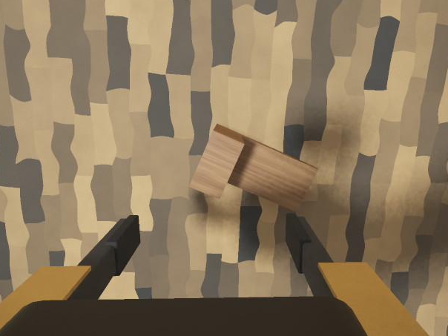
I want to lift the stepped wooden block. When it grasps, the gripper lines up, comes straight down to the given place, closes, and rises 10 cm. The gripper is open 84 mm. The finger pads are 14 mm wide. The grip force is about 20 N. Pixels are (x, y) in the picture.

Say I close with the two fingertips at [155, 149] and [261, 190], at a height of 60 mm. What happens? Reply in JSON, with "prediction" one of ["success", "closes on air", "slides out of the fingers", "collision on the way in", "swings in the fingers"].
{"prediction": "success"}
